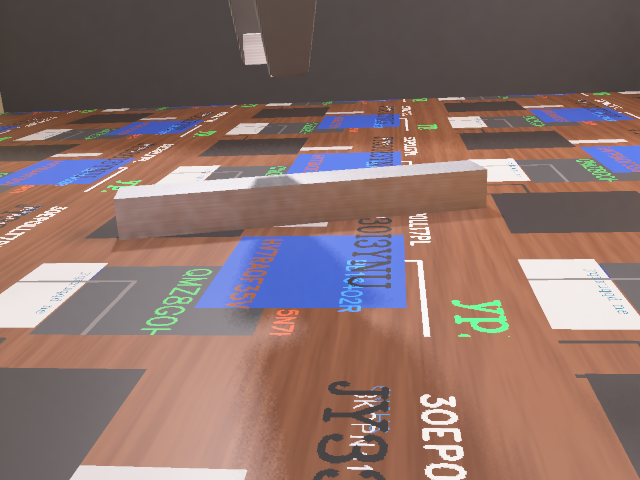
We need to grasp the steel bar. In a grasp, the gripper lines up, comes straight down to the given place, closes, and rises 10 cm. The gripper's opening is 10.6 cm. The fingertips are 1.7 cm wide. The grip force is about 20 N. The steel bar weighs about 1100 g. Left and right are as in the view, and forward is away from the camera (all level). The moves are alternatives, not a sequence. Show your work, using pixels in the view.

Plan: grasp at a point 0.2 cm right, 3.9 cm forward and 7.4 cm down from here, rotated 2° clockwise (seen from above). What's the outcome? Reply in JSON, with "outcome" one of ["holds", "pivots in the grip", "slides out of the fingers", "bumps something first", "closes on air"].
Open fingertips: (275, 165) and (297, 201)
Their height above the table: 1.2 cm
Way in: a finger hits the steel bar at (283, 184).
Answer: {"outcome": "bumps something first"}

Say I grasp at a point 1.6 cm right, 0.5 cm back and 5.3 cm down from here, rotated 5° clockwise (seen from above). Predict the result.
Open fingertips: (295, 146) and (313, 182)
Their height above the table: 3.3 cm
Way in: clear.
Between the pads: nothing. They close 1.0 cm short of it.
Answer: The fingers miss it, and close on air.

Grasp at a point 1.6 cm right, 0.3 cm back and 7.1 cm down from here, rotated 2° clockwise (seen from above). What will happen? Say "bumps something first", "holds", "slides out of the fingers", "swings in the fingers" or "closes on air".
Open fingertips: (293, 173) and (323, 214)
Their height above the table: 1.5 cm
Way in: clear.
The fingers overlap it by 0.8 cm from their tips.
Width at the pads: 2.9 cm
Once gripped, the pads press on it head-on.
Weight: about 1100 g
Center of mass: (304, 197), 0.2 cm horizontally from the middle of where it's gripped
The pads can hold that.
Answer: holds
